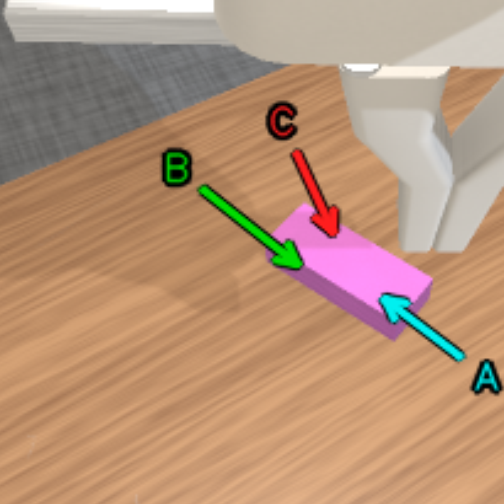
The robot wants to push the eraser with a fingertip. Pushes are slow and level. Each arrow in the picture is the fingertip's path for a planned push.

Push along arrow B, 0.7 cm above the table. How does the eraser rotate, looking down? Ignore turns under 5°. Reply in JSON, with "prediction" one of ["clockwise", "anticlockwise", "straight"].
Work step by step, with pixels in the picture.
The push goes from (203, 189) to (297, 264).
In the picture, it goes mostly right.
The center of mass is at (347, 269).
The push's line passes below the center of mass.
Pushing right, below the center of mass, turns it counterclockwise.
Answer: {"prediction": "anticlockwise"}
